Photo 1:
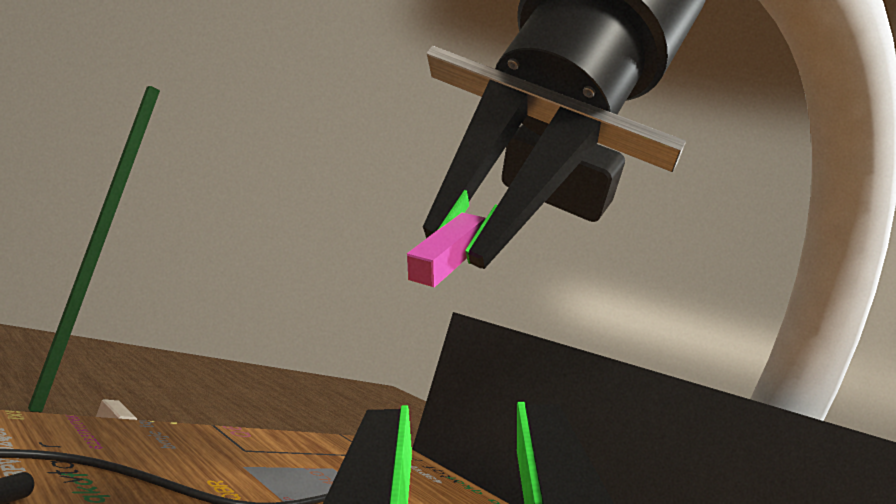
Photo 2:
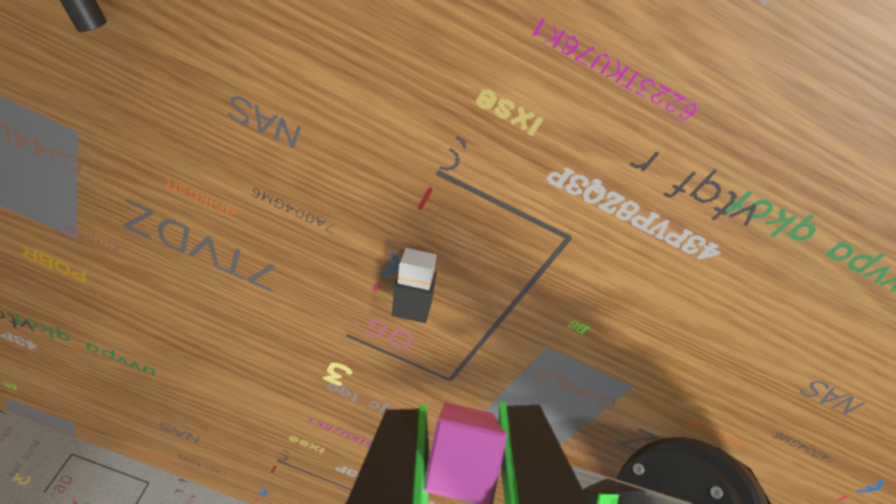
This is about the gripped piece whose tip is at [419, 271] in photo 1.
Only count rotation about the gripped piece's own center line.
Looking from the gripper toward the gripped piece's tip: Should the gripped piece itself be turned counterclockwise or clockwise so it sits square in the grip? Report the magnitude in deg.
Counterclockwise, 14°
